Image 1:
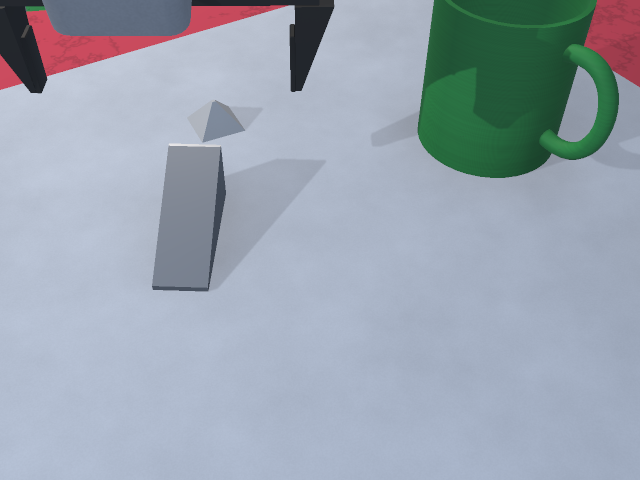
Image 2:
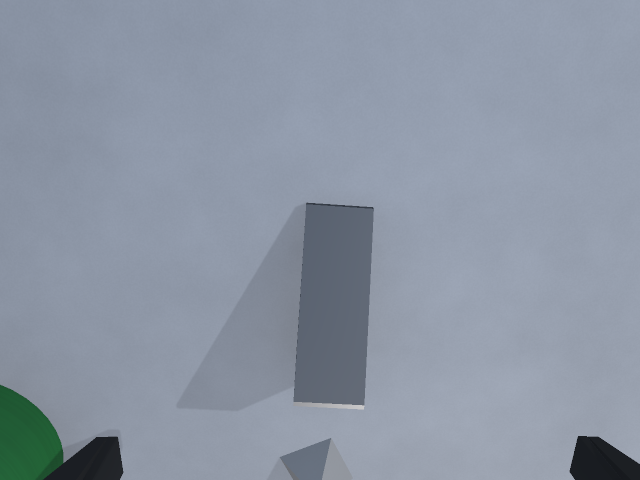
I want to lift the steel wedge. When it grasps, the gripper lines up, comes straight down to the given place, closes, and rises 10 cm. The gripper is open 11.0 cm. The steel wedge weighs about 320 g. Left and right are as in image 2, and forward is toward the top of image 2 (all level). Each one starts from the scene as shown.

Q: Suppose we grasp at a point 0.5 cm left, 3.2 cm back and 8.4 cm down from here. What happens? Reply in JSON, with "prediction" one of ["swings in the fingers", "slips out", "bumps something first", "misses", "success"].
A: {"prediction": "success"}

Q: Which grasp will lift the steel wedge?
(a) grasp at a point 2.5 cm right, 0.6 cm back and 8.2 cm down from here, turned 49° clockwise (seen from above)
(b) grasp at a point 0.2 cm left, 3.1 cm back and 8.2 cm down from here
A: (b)

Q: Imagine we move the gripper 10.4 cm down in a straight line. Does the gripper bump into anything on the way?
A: Yes.
